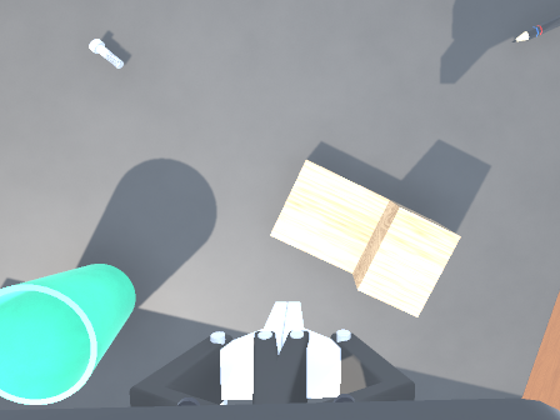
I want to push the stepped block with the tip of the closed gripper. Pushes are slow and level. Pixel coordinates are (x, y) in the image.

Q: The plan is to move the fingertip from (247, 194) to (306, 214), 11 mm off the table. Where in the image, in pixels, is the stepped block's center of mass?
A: (377, 241)

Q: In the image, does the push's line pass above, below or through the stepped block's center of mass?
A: Through it

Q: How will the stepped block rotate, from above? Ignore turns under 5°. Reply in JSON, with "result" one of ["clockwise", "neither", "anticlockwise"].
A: {"result": "neither"}
